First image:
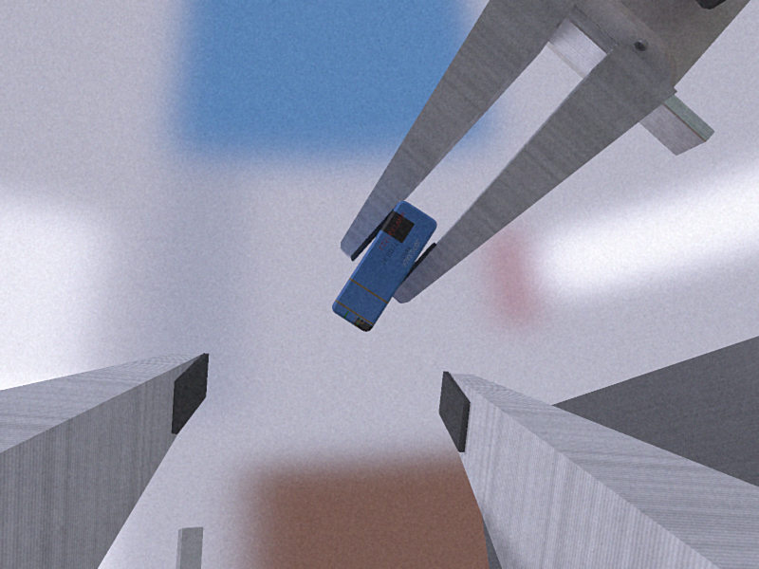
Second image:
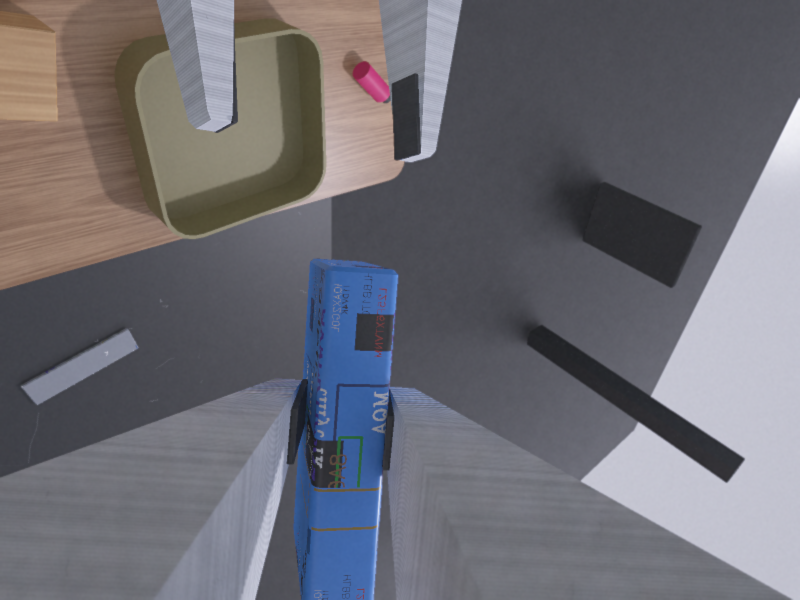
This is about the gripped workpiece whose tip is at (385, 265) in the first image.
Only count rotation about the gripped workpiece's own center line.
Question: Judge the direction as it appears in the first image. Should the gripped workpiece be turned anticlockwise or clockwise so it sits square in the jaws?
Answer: Clockwise
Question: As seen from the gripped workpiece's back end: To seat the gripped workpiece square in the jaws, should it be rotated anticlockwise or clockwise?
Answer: Anticlockwise
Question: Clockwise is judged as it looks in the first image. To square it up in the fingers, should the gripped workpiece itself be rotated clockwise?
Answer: Yes
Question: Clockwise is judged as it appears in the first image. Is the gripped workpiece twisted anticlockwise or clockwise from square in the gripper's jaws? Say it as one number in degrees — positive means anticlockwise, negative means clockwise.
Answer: +9
